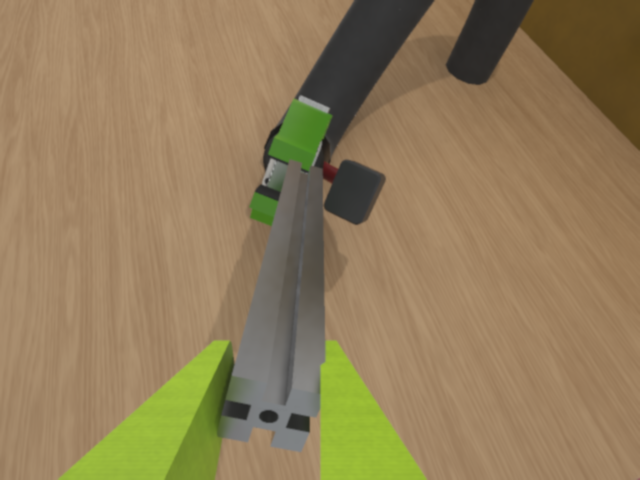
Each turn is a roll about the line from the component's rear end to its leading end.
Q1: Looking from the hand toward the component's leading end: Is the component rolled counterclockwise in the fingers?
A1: No
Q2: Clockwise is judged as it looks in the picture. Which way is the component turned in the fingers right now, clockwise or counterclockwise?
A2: Clockwise
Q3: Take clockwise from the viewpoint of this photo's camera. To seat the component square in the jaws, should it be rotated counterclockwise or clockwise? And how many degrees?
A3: Counterclockwise, 17 deg
